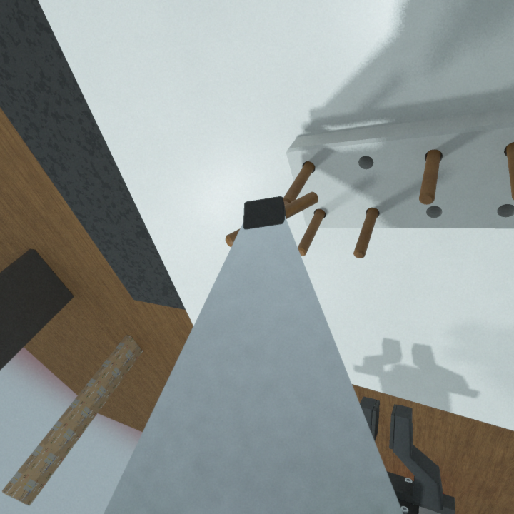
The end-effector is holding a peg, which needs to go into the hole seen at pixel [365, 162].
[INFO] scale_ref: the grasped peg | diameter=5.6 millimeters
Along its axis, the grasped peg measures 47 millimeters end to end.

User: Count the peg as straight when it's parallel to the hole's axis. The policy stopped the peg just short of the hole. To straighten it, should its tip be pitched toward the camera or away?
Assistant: Its tip should be pitched away from the camera.

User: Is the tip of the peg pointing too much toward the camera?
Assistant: Yes

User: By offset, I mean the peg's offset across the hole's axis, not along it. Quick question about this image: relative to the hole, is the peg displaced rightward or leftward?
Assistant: It's displaced leftward.

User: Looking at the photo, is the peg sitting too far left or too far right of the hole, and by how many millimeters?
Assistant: Too far left, 14.6 mm

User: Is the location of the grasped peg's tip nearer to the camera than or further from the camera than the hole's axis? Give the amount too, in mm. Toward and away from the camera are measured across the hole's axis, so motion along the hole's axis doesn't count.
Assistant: Further, 6.6 mm

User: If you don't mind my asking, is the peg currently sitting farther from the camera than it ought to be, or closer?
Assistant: farther
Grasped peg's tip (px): (315, 196)
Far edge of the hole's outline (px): (362, 168)
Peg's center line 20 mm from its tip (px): (281, 214)
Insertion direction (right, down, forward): [0.39, -0.66, 0.65]
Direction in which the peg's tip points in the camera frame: [0.80, -0.45, 0.39]
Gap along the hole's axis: 32.4 mm
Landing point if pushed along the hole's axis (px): (334, 161)
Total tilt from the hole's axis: 30 deg
